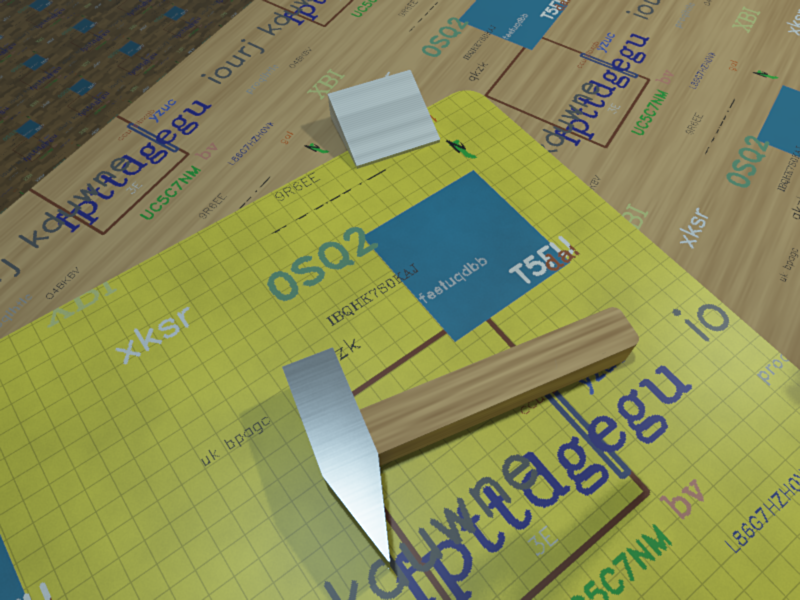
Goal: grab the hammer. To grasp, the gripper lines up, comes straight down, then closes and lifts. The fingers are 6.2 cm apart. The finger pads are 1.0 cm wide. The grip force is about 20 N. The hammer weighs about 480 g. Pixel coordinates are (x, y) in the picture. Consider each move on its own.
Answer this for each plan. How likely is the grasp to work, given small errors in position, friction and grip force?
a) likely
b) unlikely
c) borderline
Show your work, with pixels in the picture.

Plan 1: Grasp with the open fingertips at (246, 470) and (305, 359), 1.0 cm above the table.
Way in: clear.
The fingers overlap it by 1.6 cm from their tips.
They meet a corner or a slope.
That's too steep for friction to hold.
Answer: b

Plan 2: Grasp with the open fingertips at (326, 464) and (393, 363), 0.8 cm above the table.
Way in: a finger hits the hammer at (330, 459).
Answer: b
